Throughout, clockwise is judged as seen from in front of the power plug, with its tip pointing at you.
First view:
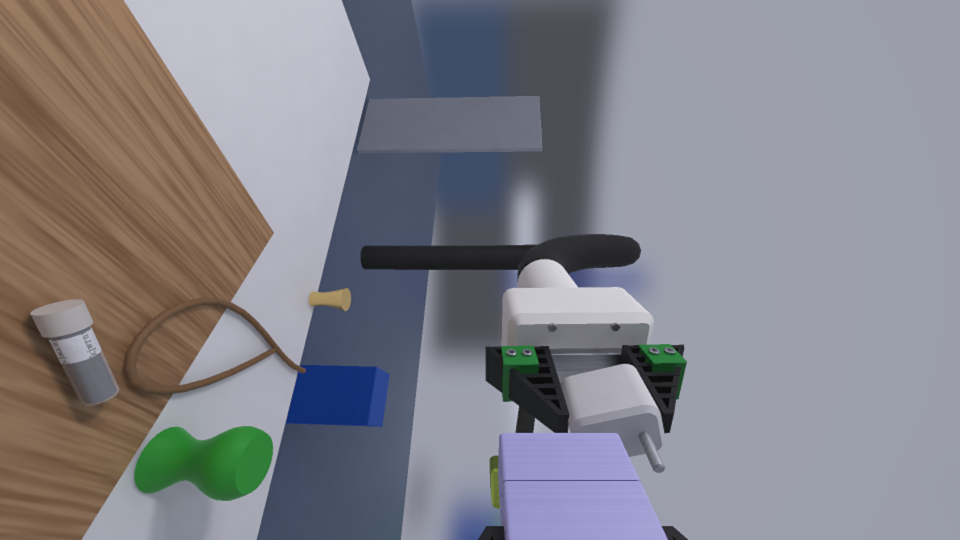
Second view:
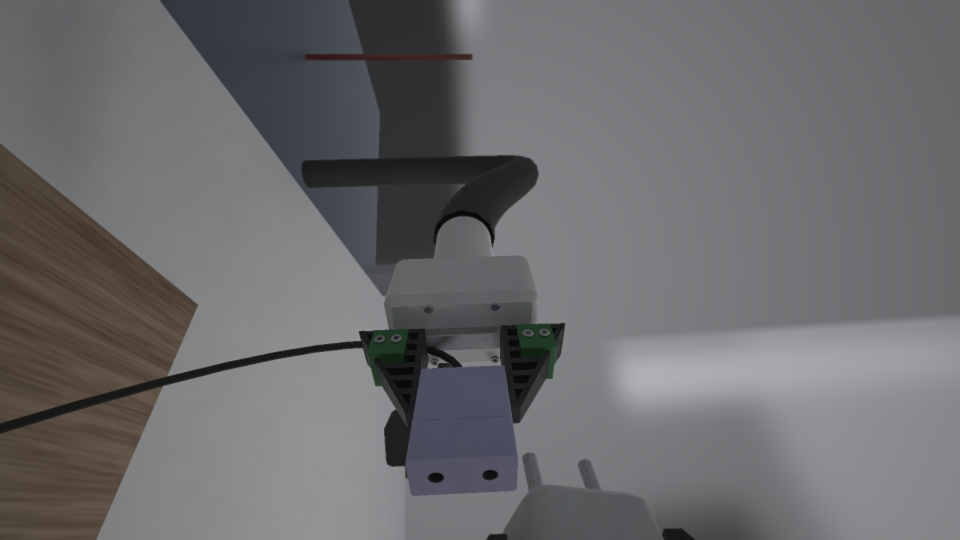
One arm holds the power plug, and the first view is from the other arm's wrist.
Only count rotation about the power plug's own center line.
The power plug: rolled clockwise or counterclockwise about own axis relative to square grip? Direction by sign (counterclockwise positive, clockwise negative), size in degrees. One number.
19

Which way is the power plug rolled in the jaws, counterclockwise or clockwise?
Counterclockwise
